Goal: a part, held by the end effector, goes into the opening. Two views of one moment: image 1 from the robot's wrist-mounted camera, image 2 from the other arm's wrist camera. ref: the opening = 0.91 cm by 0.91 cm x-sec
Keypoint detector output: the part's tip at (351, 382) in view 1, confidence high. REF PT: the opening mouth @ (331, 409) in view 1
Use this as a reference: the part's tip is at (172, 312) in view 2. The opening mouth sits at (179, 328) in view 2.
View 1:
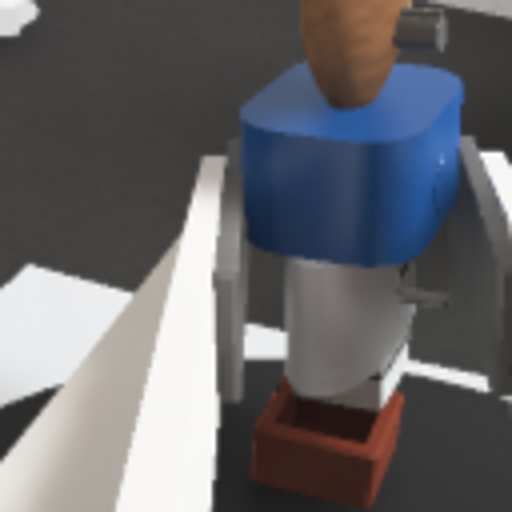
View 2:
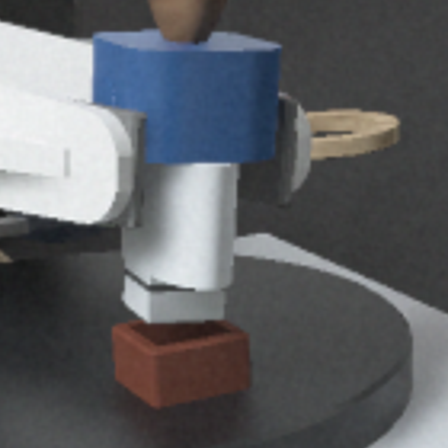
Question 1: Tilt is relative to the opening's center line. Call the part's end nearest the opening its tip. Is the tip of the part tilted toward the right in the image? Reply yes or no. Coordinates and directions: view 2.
no

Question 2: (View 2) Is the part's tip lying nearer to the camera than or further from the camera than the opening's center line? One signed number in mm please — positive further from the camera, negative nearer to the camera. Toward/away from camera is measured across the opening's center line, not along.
-2

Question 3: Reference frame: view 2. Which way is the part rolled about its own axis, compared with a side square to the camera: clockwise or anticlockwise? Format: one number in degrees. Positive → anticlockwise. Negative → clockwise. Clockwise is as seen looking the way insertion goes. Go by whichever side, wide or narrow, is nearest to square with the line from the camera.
20

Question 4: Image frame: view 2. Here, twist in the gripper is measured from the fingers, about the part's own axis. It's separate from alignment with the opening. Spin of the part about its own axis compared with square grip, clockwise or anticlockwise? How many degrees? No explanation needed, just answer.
clockwise, 21 deg

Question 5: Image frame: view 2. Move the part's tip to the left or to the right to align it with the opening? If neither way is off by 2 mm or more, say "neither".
neither

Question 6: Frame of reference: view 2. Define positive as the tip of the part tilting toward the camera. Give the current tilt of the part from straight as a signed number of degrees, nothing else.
3

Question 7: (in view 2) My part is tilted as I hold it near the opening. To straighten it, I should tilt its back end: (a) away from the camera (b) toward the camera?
b
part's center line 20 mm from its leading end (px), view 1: (353, 198)
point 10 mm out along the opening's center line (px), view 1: (343, 323)
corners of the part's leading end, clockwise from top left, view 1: (325, 354), (405, 368), (379, 411), (296, 396)
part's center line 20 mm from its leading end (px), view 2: (180, 133)
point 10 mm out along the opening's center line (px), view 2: (173, 243)
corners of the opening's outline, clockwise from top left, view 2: (127, 325), (198, 311), (232, 331), (158, 346)
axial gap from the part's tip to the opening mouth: 3 mm
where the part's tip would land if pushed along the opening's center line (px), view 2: (174, 334)
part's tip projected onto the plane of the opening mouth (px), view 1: (348, 403)

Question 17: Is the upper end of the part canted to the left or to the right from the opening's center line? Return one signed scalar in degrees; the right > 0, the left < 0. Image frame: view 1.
-6

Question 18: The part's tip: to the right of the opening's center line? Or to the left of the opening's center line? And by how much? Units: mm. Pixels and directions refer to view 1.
right, 2 mm

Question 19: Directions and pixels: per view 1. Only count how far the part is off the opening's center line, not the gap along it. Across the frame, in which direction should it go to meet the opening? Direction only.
left
